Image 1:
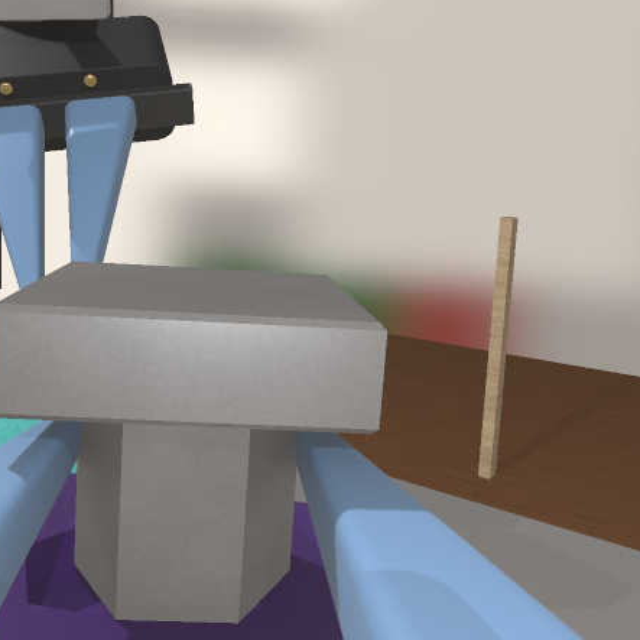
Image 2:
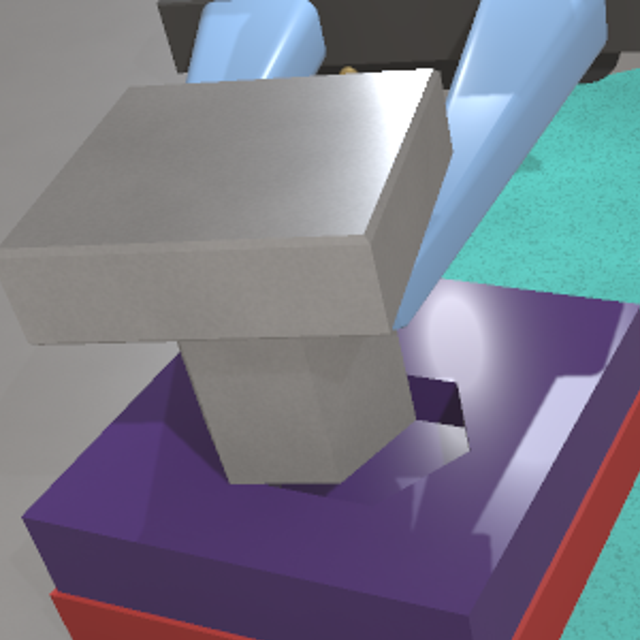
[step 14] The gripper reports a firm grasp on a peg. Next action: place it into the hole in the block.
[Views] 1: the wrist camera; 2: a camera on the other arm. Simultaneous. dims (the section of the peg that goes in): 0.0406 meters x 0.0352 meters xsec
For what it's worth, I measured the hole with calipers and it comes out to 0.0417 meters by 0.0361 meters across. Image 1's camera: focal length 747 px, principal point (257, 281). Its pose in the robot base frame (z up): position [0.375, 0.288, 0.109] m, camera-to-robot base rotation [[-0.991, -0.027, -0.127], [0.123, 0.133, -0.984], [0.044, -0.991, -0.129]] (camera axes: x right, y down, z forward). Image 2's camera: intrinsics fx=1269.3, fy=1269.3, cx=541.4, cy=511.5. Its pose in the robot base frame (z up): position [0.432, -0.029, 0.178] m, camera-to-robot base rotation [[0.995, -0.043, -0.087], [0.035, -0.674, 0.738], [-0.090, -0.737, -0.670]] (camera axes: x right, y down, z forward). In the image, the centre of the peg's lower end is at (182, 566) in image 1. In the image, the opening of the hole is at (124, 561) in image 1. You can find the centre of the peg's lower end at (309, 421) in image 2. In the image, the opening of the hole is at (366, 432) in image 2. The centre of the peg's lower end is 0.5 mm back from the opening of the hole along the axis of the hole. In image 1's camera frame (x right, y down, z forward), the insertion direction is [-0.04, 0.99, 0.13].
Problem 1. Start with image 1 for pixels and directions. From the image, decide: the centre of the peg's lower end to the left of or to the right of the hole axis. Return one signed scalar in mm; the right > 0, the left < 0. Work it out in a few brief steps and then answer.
Bottom at (182, 566), hole at (124, 561)
Gap along the axis ≈ 0.5 mm
Pushed straight in, it lands at (182, 569)
Its miss has a component of 58.4 px to the right
Scale that way ≈ 5.3 px/mm
Offset = 58.4 / 5.3 = 11.0 mm
=> 11.0
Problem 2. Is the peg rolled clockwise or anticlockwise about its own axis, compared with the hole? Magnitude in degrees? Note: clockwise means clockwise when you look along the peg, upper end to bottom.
Anticlockwise, 14°
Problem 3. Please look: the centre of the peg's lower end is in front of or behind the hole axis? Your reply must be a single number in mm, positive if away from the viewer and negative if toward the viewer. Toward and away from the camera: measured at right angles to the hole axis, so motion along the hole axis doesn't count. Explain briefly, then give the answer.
Image 1: bottom at (182, 566), hole at (124, 561)
Image 2: bottom at (309, 421), hole at (366, 432)
Let g be the gap along the axis, d the offset away from image 1's camera, and s the offset to the right in image 1
s ≈ 11.0 mm
In image 1 it looks -1.4 mm out along the axis: 0.88 g + 0.47 d - 0.02 s = -1.4
In image 2 it looks 4.2 mm out along the axis: 0.8 g - 0.58 d + 0.17 s = 4.2
Solving: g = 0.5 mm, d = -3.4 mm
=> -3.4
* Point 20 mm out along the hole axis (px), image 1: (126, 461)
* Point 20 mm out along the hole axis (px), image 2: (344, 341)
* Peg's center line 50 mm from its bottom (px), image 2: (238, 173)
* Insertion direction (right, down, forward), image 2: [0.09, 0.74, 0.67]
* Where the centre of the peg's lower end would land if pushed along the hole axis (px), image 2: (310, 423)
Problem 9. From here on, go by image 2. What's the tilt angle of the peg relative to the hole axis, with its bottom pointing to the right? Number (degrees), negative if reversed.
1
